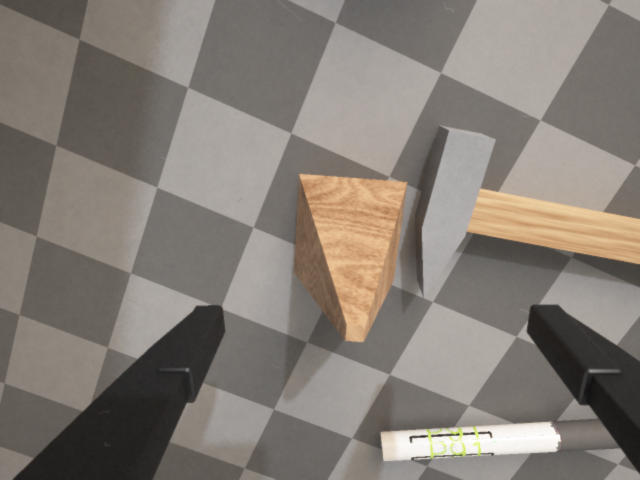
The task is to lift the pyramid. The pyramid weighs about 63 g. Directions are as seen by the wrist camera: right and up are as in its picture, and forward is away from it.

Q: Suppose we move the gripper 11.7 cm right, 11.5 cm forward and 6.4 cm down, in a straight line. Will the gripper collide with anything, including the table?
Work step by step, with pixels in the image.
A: Path of the gripper's tip: [373, 319] to [559, 397]
Height above the table: 10.0 cm to 1.0 cm
Nothing is in the way.
Answer: No

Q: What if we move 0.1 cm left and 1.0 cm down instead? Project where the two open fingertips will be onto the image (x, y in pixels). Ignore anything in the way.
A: [221, 352] and [524, 353]
